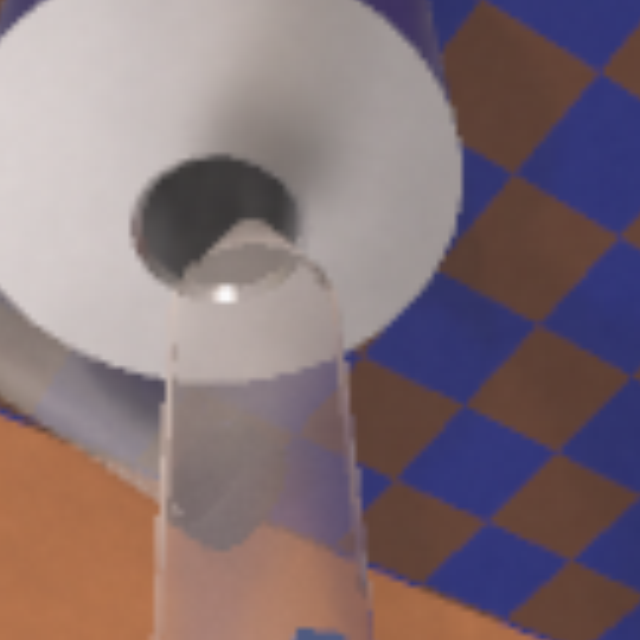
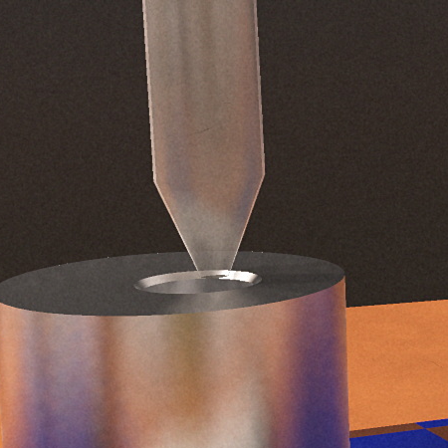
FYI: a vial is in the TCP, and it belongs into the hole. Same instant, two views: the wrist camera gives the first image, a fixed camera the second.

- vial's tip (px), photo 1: (252, 235)
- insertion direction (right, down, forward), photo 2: [0.07, 0.97, 0.22]
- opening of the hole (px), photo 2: (197, 281)
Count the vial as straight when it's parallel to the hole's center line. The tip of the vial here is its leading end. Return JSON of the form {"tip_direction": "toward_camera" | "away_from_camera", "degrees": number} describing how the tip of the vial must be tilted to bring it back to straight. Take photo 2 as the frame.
{"tip_direction": "away_from_camera", "degrees": 3}
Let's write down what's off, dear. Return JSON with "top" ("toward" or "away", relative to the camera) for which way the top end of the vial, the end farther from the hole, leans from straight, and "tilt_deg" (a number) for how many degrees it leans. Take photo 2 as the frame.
{"top": "away", "tilt_deg": 3}
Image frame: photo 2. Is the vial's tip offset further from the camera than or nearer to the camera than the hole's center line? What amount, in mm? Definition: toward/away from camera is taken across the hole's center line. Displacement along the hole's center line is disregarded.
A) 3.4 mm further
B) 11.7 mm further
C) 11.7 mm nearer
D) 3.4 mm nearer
A
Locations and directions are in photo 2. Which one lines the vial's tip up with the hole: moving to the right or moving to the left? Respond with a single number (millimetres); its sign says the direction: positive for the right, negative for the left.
-4.0
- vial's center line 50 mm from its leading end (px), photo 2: (202, 57)
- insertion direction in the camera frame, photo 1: [0.03, -0.73, 0.68]
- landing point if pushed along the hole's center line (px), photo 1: (252, 234)
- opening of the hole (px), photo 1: (220, 230)
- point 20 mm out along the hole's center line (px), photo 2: (193, 194)
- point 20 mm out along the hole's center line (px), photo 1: (215, 304)
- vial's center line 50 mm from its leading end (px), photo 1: (257, 432)
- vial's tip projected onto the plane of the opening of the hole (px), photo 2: (214, 278)
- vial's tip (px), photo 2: (214, 276)
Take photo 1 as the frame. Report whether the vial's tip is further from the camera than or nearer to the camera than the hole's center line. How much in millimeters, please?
further, 0.4 mm
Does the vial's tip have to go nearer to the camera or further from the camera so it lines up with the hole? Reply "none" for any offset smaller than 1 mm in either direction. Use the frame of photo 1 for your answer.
none
